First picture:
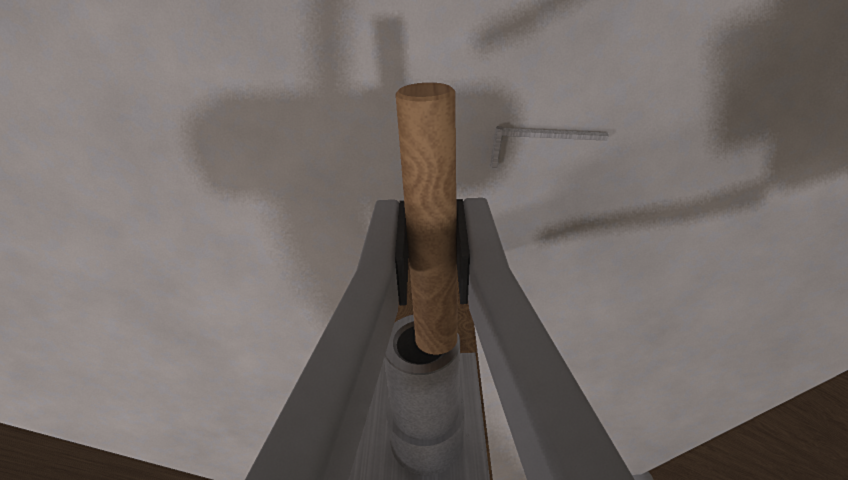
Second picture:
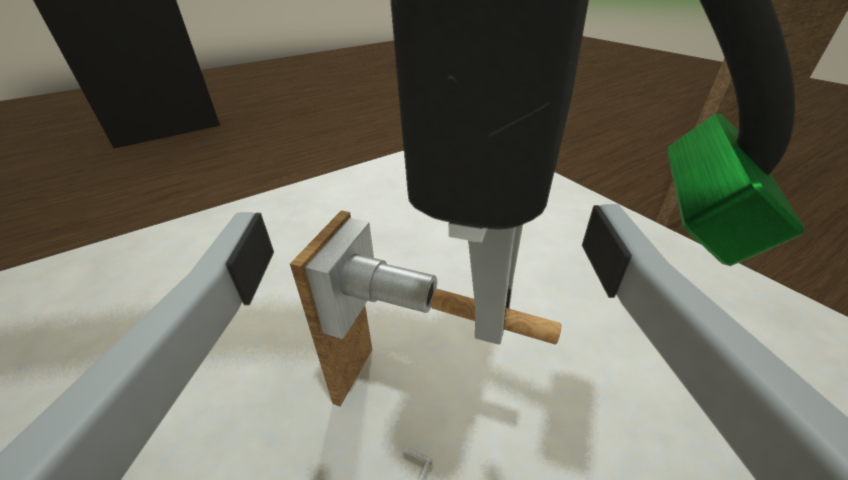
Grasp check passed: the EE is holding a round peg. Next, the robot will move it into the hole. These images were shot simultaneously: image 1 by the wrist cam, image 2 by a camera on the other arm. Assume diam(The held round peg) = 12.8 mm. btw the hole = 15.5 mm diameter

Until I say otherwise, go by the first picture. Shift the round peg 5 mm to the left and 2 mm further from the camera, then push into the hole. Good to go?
Not yet. Tilt the round peg's tail end 3.4° nearer to the camera, pivoting on its leading end. Then make that move, and guide it straight in.
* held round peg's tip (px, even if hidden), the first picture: [436, 339]
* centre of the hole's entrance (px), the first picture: [421, 341]
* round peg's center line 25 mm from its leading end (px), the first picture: [433, 275]
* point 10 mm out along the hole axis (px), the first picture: [419, 319]
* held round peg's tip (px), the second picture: [433, 298]
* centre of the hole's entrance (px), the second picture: [431, 294]
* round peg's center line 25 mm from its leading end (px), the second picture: [473, 309]
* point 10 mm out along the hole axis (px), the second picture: [446, 298]
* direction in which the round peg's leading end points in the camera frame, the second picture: [-0.94, -0.24, 0.24]
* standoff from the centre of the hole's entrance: 3 mm
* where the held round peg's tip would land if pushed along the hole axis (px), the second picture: [428, 297]
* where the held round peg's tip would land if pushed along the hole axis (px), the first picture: [436, 346]
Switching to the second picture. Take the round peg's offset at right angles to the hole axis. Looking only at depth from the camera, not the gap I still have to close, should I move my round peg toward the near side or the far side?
Toward the far side.
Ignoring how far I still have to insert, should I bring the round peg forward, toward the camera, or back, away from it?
I should bring it back.
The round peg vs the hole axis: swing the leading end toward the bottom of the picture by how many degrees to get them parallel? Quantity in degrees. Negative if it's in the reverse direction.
1.7
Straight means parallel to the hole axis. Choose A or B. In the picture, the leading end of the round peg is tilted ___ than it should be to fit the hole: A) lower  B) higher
B
